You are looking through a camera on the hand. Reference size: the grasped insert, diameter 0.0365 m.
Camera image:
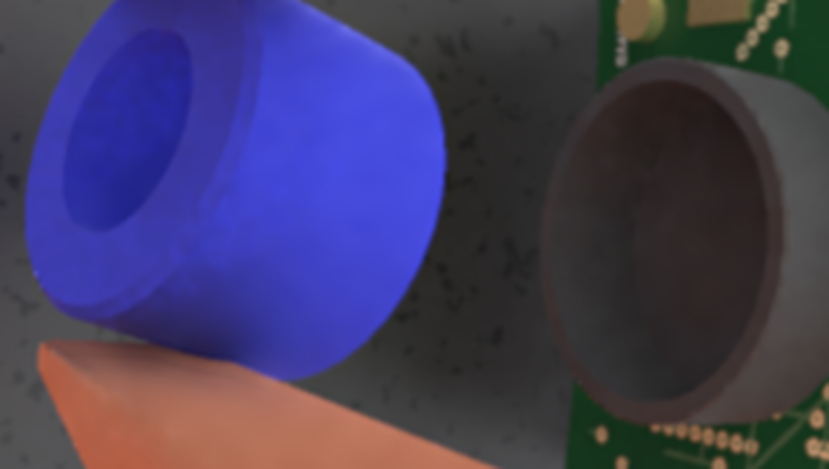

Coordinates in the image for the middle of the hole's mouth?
(649, 240)
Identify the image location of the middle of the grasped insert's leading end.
(311, 209)
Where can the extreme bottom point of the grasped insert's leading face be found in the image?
(262, 378)
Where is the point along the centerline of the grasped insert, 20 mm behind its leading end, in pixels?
(158, 143)
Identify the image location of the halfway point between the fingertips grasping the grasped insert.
(131, 156)
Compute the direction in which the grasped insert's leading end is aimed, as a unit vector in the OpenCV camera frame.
[0.78, 0.30, 0.55]
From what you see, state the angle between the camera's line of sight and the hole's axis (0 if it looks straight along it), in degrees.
47 degrees
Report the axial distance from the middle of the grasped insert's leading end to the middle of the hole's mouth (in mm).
43 mm
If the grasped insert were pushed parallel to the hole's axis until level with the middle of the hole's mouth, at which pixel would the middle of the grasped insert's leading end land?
(622, 236)
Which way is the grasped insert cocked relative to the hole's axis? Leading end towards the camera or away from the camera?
away
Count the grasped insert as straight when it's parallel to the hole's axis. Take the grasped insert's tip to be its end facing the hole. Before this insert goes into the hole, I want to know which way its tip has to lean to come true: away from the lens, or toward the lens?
Toward the lens
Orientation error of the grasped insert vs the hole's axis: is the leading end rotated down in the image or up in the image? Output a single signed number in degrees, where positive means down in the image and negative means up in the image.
15
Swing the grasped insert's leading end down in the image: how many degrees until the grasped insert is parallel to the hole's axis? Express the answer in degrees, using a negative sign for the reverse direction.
-15
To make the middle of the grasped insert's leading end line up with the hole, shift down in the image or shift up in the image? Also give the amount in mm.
0 mm
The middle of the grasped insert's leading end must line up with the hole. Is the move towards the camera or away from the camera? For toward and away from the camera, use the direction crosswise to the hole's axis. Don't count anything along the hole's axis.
towards
